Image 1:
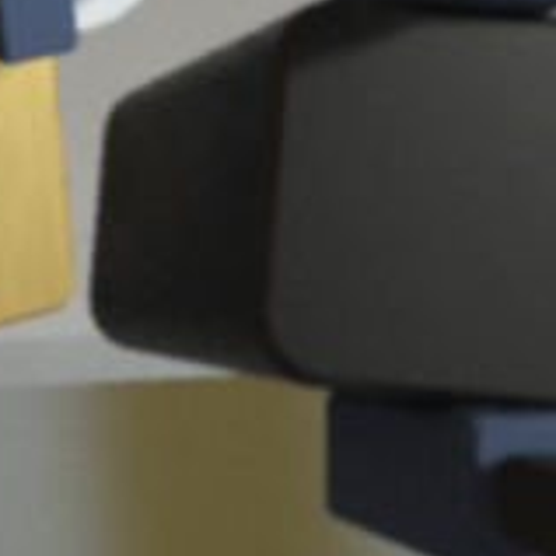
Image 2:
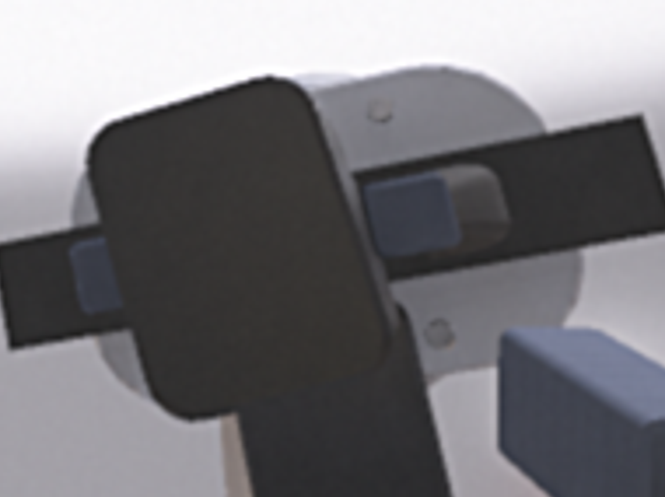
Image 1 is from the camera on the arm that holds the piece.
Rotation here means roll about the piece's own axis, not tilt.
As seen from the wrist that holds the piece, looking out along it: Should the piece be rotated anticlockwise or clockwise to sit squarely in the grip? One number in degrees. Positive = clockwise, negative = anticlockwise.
-4.4
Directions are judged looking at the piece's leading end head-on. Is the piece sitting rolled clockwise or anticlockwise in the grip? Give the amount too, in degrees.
4.4° anticlockwise
